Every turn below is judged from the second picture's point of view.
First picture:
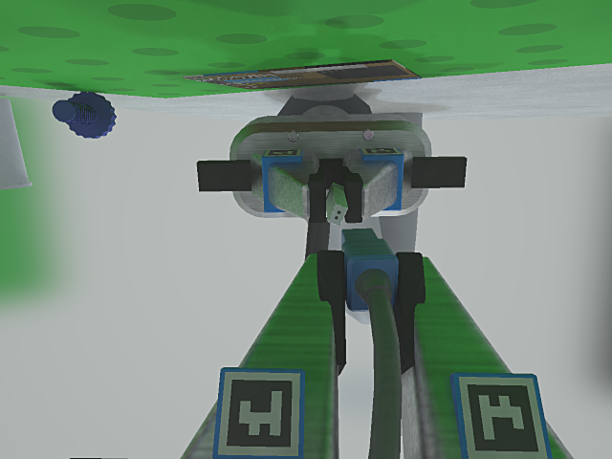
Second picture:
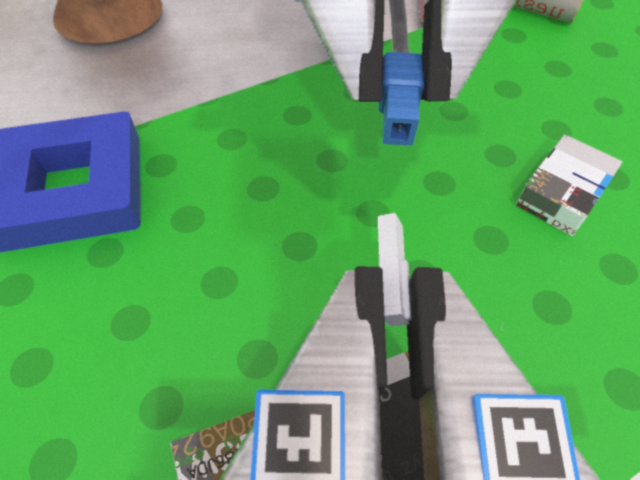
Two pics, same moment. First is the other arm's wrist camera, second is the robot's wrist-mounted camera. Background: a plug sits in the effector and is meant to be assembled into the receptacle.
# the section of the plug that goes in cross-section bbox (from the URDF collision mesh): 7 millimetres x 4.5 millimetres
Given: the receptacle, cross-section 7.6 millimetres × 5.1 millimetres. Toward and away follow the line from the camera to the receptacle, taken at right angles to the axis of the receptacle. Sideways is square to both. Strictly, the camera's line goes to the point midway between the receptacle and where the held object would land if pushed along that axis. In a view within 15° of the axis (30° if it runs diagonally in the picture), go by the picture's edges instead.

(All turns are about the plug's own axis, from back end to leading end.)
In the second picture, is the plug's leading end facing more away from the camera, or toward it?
Away
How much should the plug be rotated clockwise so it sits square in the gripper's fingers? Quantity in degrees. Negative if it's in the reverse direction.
23
